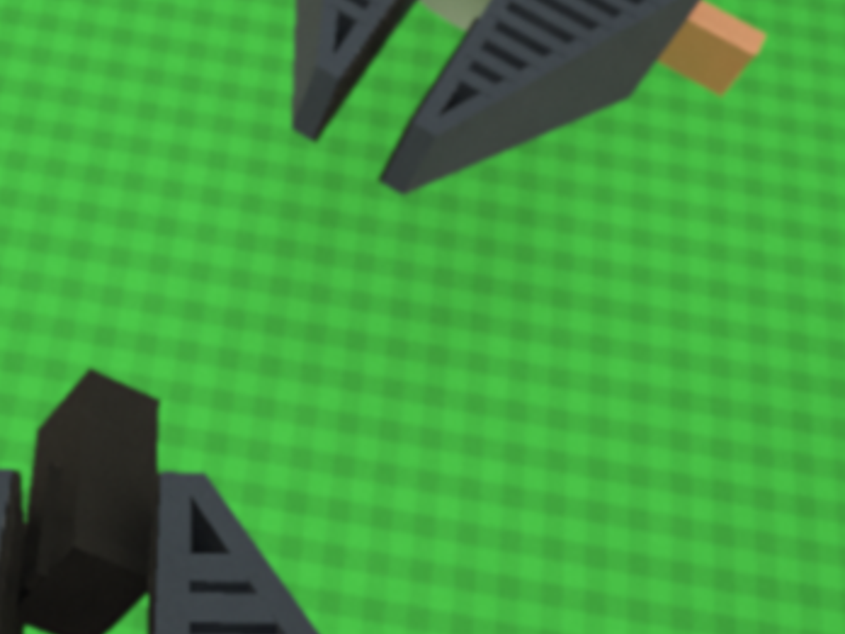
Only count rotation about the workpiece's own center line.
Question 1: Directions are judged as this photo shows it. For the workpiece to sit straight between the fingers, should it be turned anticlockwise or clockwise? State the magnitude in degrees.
anticlockwise, 32°

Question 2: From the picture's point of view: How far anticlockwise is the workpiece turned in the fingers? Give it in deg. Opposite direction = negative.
-32

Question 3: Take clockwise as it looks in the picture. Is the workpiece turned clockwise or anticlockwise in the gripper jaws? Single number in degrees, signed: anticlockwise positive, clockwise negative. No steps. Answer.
-32
